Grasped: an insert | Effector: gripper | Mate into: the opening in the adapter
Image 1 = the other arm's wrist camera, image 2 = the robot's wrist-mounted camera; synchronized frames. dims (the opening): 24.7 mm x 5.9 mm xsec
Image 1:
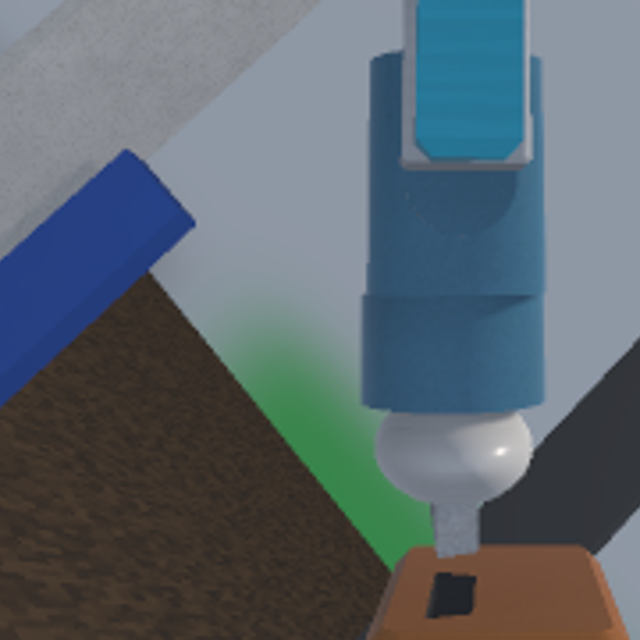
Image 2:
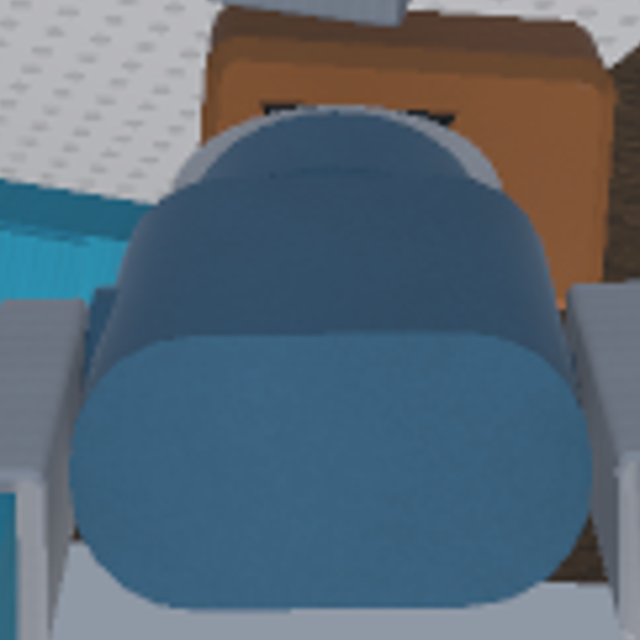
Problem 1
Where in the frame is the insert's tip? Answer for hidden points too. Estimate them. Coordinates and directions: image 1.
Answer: [453, 536]
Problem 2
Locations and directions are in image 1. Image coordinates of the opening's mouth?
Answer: [452, 593]
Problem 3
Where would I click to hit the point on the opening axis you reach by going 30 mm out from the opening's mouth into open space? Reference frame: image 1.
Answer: [454, 360]
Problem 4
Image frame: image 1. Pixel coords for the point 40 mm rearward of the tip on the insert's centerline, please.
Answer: [452, 229]
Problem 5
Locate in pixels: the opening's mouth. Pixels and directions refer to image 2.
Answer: [357, 130]
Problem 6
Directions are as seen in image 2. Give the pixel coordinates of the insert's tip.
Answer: [337, 156]
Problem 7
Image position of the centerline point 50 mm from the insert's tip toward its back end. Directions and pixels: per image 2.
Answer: [332, 393]
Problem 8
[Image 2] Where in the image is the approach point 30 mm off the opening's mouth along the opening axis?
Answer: [365, 248]
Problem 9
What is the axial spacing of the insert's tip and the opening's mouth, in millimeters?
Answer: 7.6 mm
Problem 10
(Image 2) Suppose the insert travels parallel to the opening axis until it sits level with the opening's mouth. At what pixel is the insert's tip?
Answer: [336, 130]
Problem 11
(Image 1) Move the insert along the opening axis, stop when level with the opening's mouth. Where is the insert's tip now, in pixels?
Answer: [452, 598]
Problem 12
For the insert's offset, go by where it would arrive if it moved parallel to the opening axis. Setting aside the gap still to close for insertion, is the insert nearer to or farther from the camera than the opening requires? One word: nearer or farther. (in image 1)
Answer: nearer
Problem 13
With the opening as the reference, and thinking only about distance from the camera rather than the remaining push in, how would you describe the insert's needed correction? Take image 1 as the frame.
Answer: Further from the camera
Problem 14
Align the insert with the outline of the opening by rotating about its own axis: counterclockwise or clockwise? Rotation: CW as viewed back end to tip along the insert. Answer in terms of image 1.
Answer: clockwise
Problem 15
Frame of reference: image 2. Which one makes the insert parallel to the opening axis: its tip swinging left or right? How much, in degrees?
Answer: left, 1.4 degrees
